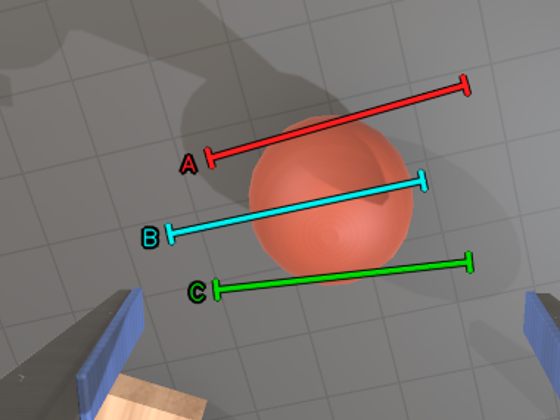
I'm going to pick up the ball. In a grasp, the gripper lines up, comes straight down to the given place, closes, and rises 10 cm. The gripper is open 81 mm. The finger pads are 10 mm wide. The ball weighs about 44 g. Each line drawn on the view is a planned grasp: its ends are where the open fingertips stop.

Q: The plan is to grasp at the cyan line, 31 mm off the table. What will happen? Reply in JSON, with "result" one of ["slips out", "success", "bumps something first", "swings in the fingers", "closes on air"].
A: {"result": "success"}
